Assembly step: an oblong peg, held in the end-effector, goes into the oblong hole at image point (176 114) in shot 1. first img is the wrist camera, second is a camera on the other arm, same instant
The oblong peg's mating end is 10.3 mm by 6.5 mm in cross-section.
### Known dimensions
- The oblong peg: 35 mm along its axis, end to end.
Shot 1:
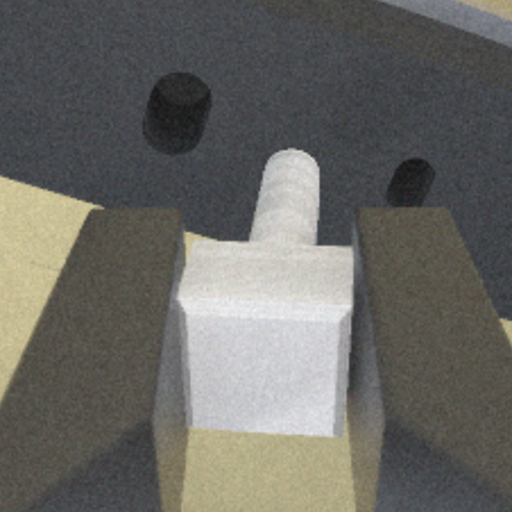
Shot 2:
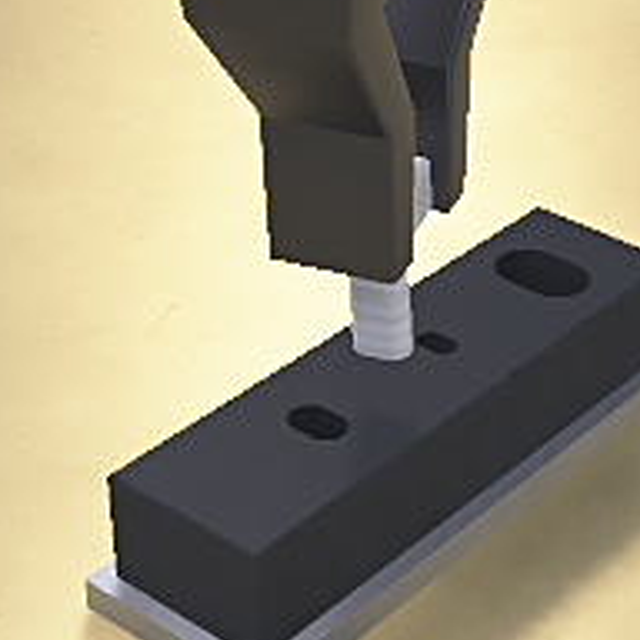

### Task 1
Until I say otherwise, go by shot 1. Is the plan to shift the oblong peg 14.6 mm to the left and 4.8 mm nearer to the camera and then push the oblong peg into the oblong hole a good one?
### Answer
No. Tilt the oblong peg's back end 5.5° to the right, pivoting on its tip. Twist it 18.7° clockwise, as seen from its back end. Then make that move, and slide it straight in.
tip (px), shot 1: (291, 189)
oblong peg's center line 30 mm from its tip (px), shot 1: (268, 341)
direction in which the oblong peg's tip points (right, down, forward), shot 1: [0.11, -0.42, 0.90]
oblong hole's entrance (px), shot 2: (317, 422)
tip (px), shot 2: (383, 345)
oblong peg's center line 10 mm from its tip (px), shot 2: (379, 298)
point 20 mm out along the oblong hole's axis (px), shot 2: (315, 321)
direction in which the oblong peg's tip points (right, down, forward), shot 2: [0.03, 0.79, 0.61]
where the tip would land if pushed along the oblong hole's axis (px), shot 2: (383, 385)
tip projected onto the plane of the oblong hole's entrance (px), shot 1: (290, 158)
